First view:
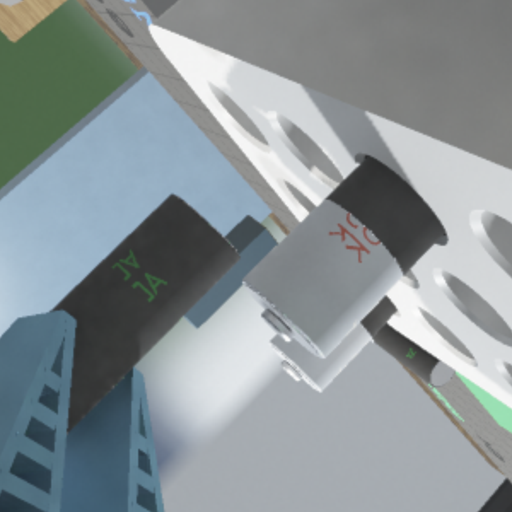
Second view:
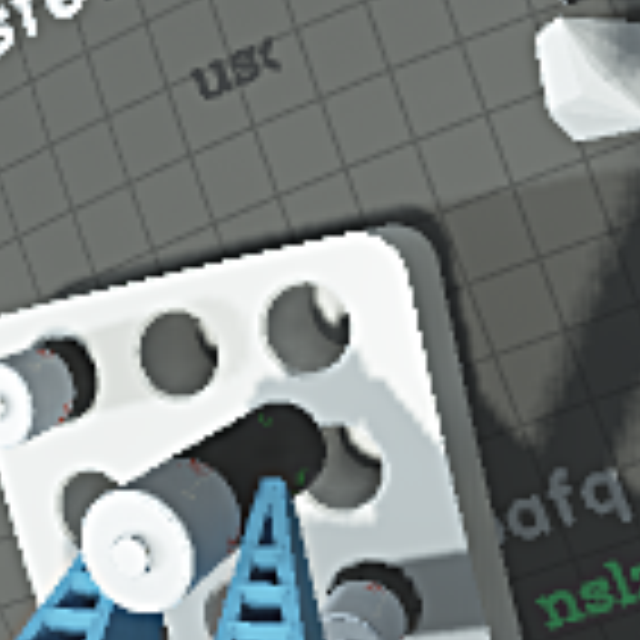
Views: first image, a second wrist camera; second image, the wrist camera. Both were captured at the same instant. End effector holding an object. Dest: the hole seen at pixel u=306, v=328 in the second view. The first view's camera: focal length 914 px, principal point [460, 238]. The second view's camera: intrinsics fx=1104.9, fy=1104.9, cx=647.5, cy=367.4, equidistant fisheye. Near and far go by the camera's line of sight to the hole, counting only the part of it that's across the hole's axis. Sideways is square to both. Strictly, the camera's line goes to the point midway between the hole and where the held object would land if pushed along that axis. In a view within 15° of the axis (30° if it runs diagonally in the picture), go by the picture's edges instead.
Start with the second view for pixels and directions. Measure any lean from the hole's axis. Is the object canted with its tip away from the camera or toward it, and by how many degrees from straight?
Tip toward the camera, 1.6°
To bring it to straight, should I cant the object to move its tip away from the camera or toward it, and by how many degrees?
Tip away from the camera, 1.6°
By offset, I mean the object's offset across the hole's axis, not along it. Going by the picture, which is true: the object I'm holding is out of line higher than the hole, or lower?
lower
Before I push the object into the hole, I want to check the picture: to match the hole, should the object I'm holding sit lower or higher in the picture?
higher
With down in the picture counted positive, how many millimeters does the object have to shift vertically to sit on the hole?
-13.6 mm
